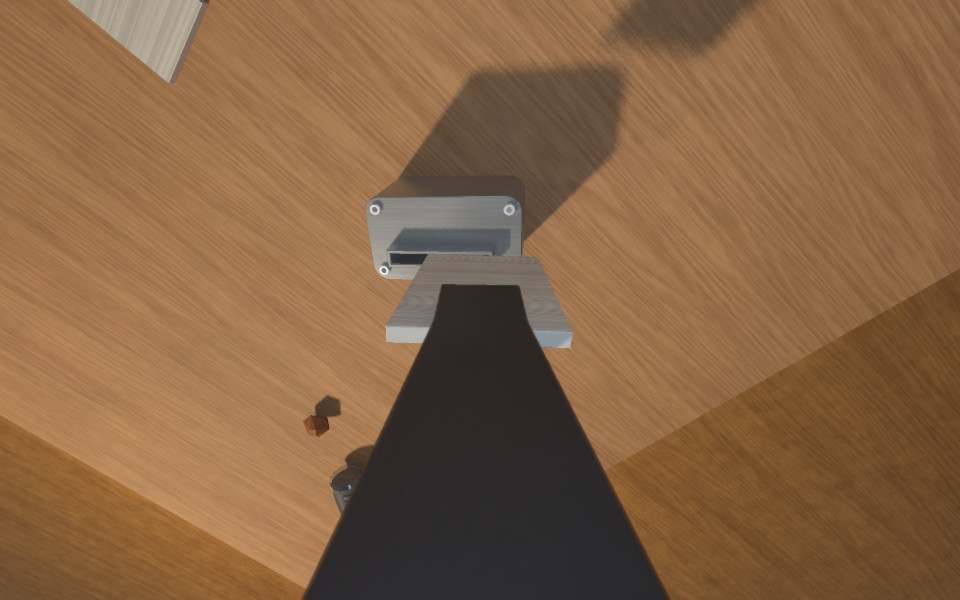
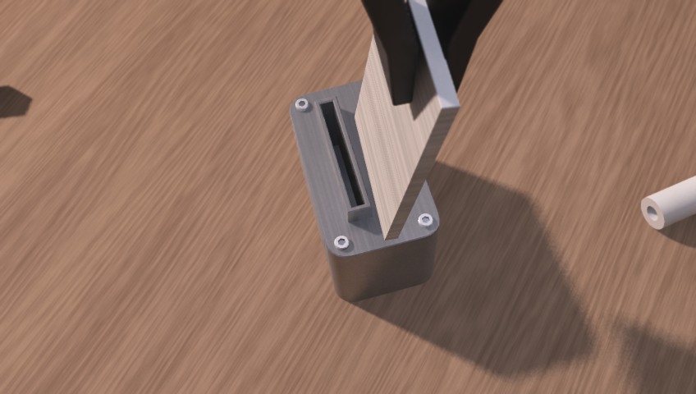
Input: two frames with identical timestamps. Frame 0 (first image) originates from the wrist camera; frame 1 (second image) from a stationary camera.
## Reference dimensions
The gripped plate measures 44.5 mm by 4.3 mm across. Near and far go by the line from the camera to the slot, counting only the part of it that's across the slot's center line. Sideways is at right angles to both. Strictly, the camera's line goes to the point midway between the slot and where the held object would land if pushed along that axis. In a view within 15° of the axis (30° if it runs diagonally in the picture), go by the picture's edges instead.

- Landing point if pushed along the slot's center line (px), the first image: [487, 246]
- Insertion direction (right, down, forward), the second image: [0.06, 0.48, 0.87]
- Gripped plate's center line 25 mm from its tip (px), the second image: [387, 136]
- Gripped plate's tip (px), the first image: [483, 260]
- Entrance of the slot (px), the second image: [341, 151]
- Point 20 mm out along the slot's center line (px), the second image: [337, 118]
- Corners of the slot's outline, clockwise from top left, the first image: [390, 253], [488, 255], [488, 265], [391, 263]
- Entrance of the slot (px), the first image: [439, 259]
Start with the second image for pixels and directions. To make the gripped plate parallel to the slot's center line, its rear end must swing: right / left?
Left
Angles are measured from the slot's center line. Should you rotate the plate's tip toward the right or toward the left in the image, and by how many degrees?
Toward the right, 9°
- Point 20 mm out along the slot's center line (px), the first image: [429, 278]
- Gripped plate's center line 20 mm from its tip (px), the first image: [482, 273]
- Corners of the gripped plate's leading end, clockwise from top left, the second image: [354, 117], [366, 116], [397, 238], [384, 240]
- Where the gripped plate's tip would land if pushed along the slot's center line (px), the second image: [376, 198]
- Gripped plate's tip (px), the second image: [375, 175]
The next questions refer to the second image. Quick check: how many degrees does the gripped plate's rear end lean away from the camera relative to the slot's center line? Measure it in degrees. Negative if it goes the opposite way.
-4
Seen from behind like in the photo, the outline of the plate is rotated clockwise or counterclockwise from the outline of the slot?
clockwise
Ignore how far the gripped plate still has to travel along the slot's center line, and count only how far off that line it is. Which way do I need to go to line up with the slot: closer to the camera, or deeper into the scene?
Deeper into the scene.
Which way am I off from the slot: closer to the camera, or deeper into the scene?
Closer to the camera.
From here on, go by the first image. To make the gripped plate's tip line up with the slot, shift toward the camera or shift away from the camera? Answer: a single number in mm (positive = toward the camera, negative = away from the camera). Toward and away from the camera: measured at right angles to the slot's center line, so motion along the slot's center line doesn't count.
-15.0
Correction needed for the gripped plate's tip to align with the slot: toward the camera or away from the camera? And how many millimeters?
15.0 mm away
